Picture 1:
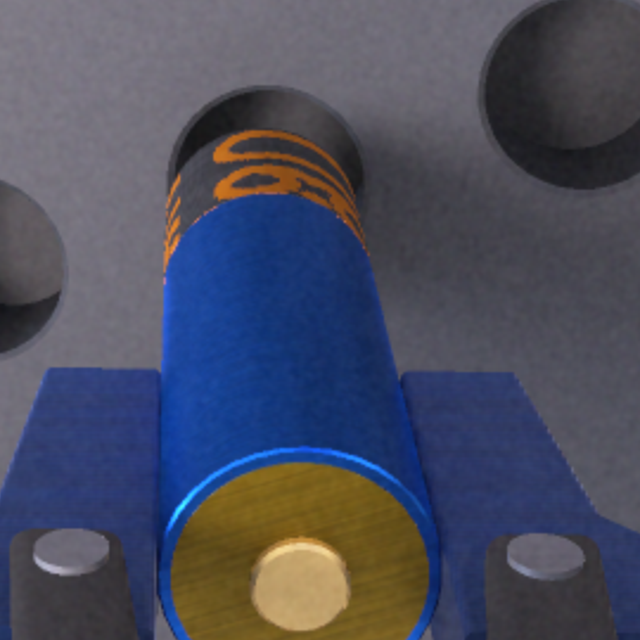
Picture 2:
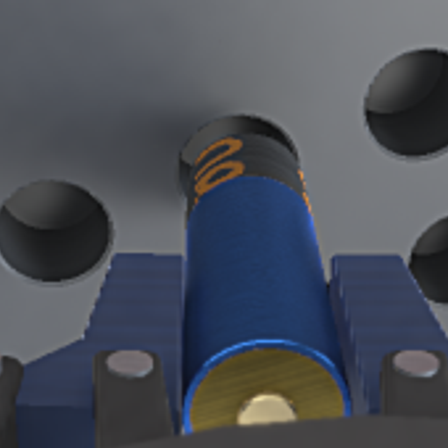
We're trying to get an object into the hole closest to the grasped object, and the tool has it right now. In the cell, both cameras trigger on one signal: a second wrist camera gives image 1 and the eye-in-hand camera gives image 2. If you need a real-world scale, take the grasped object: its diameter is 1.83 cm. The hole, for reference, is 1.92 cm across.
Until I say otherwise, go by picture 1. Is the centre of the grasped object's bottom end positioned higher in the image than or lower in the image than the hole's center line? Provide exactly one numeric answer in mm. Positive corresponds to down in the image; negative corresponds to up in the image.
+1.2
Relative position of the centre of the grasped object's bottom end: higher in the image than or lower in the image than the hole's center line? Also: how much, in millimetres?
lower, 1.2 mm
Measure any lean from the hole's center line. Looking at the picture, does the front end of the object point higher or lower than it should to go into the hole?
higher
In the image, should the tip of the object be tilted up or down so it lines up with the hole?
down
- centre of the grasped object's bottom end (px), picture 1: (260, 217)
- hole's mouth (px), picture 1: (268, 185)
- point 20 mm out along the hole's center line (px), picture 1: (250, 238)
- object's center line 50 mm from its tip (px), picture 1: (287, 466)
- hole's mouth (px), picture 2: (237, 171)
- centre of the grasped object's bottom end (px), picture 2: (245, 187)
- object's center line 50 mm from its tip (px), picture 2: (260, 346)
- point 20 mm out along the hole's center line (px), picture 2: (258, 232)
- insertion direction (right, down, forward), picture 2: [-0.12, -0.40, 0.91]
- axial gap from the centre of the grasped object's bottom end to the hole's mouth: 7.9 mm
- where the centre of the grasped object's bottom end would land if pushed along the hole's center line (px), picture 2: (237, 164)
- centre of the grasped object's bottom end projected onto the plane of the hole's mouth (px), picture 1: (267, 196)
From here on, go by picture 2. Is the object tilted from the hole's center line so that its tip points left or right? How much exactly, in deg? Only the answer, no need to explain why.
right, 5.0°
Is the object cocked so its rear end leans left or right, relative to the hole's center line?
left
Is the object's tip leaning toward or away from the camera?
It's leaning away from the camera.
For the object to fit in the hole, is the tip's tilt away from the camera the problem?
Yes
